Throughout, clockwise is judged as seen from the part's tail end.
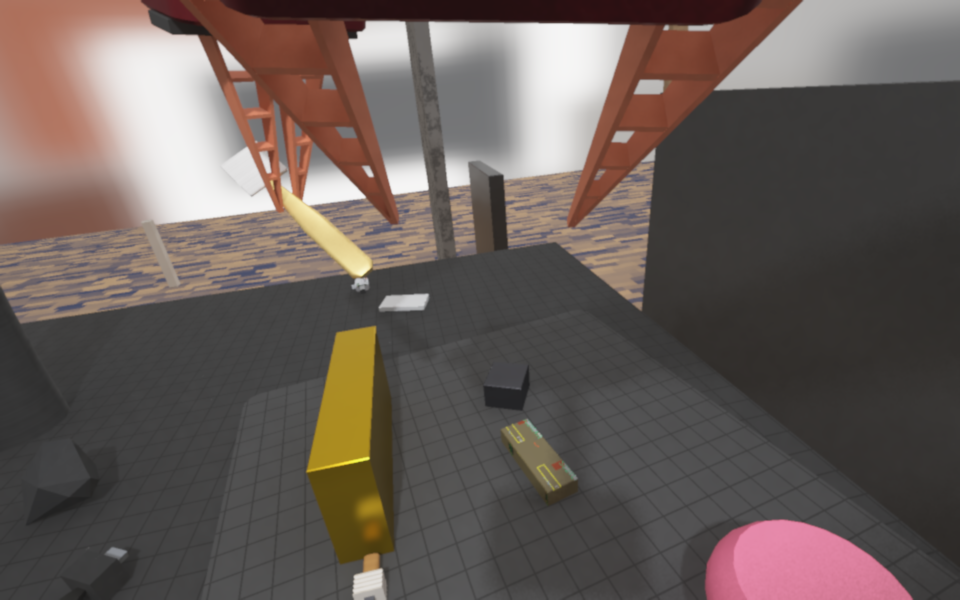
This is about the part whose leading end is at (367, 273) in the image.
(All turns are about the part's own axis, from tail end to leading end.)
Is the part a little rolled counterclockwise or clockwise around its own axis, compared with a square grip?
Clockwise

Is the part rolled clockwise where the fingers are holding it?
Yes
